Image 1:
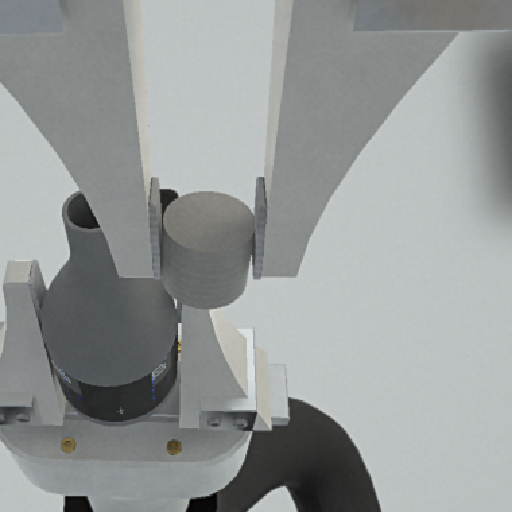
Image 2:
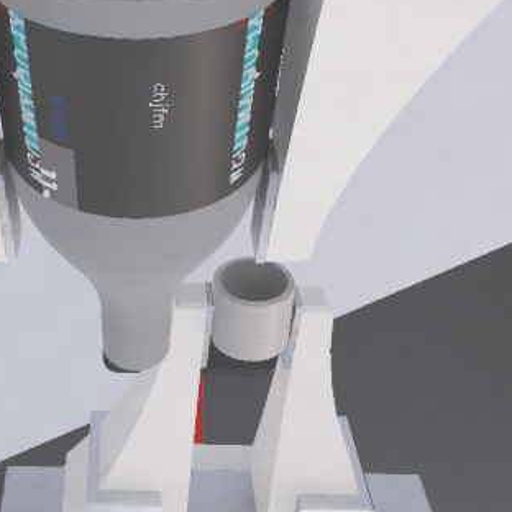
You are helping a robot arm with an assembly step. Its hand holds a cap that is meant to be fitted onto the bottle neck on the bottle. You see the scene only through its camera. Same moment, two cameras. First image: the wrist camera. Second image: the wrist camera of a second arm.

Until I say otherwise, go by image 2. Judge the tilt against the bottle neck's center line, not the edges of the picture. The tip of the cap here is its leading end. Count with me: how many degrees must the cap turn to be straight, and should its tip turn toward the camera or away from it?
10 degrees, toward the camera.
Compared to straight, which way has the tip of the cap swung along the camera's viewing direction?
Away from the camera
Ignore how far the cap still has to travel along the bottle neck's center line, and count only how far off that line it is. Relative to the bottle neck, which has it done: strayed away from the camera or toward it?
away
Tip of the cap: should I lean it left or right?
Right.
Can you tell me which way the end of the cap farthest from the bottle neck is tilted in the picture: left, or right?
Right
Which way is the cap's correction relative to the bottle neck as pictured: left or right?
Left
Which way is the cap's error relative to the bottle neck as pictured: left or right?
Right
